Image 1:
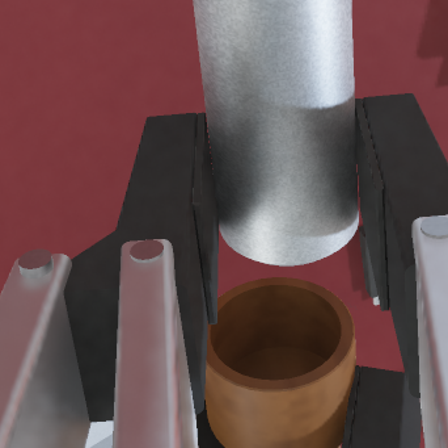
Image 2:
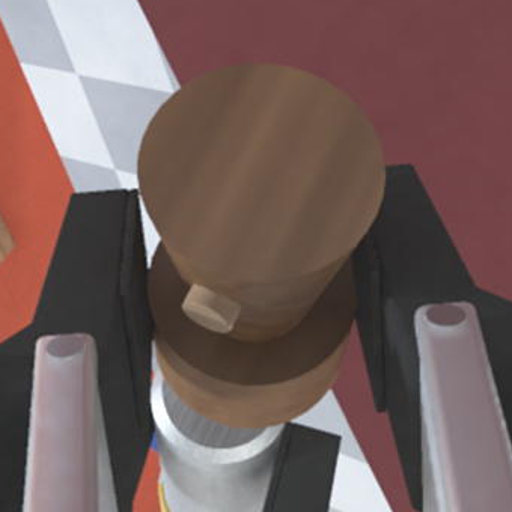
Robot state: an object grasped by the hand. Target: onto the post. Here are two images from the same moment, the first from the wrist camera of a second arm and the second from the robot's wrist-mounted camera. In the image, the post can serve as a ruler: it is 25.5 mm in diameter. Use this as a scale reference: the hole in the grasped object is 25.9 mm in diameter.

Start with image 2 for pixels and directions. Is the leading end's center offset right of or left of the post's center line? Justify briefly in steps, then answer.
Leading end at (249, 334), post at (220, 390)
Gap along the axis ≈ 26.6 mm
Pushed straight on, it lands at (245, 388)
Its miss has a component of 24.7 px right
Scale that way ≈ 5.52 px/mm
Offset = 24.7 / 5.52 = 4.5 mm
Answer: Right
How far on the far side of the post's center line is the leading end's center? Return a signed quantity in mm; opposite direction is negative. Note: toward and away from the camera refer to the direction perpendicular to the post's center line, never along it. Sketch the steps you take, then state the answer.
Image 2: leading end at (249, 334), post at (220, 390)
Image 1: leading end at (275, 329), post at (289, 226)
Let g be the gap along the axis, d the offset away from image 2's camera, and s the offset to the right in image 2
s ≈ 4.5 mm
In image 2 it looks 8.9 mm out along the axis: 0.32 g + 0.95 d - 0.03 s = 8.9
In image 1 it looks 19.8 mm out along the axis: 0.78 g - 0.61 d - 0.14 s = 19.8
Solving: g = 26.6 mm, d = 0.5 mm
Answer: +0.5
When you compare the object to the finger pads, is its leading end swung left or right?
Left
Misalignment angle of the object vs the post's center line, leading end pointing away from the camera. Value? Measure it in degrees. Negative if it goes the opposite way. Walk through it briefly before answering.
If it were straight, the object would be seen about 21° from end-on
It's seen about 21° from end-on
Its back end leans 21 - 21 = 0°
Answer: 0
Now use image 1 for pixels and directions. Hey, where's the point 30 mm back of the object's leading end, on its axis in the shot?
(284, 435)
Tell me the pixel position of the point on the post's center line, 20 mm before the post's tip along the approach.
(295, 309)
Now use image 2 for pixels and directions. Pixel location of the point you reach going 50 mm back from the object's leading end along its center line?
(258, 190)
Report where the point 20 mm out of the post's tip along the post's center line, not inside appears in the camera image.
(221, 351)
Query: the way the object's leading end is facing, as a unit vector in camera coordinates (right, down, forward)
[0.02, 0.52, 0.85]
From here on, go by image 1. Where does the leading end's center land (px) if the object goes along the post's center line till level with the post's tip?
(265, 222)
